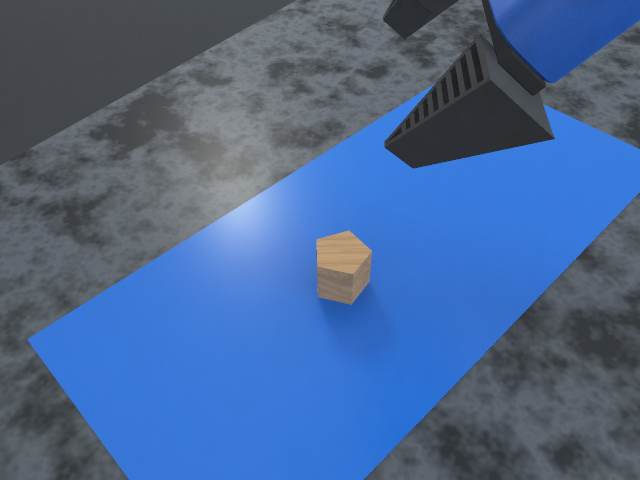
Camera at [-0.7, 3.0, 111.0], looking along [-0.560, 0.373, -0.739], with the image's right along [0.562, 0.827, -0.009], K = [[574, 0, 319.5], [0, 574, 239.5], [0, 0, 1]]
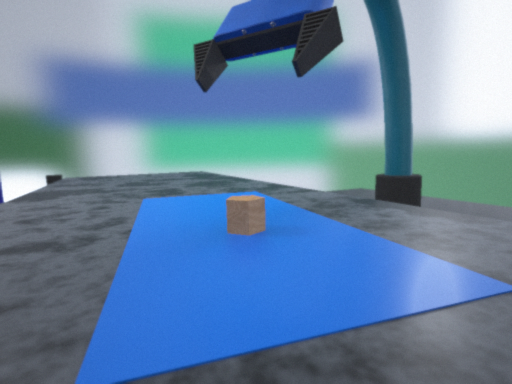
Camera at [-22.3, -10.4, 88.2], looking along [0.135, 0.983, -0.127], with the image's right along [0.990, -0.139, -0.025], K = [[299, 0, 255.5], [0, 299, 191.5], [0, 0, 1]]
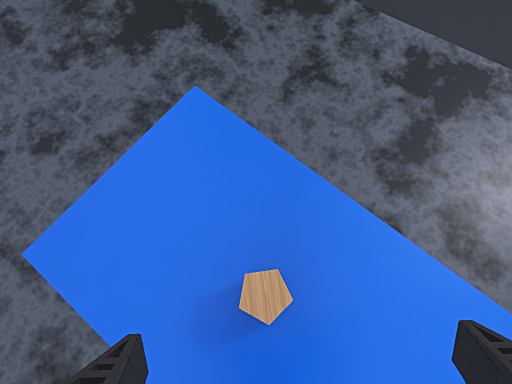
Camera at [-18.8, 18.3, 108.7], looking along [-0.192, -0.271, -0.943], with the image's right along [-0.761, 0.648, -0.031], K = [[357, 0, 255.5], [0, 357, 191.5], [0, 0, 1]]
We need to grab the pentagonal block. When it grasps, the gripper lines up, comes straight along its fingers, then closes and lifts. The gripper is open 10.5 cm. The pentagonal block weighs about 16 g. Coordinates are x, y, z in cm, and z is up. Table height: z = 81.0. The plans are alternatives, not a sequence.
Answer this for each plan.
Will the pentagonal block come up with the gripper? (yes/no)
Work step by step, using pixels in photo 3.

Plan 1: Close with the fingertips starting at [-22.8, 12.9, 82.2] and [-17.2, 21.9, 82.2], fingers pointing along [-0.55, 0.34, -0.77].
Open fingertips: [260, 224] and [285, 376]
Their height above the table: 1.2 cm
Way in: clear.
The fingers overlap it by 2.9 cm from their tips.
Width at the pads: 3.4 cm
Once gripped, the pads press on it head-on.
Weight: about 16 g
Center of mass: [264, 296]
The pads can hold that.
Answer: yes

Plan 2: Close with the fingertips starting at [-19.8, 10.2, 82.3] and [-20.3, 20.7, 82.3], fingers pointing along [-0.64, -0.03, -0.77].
Open fingertips: [207, 221] and [306, 328]
Their height above the table: 1.3 cm
Way in: clear.
The fingers overlap it by 2.9 cm from their tips.
Width at the pads: 3.4 cm
Once gripped, the pads press on it head-on.
Weight: about 16 g
Center of mass: [264, 296]
The pads can hold that.
Answer: yes
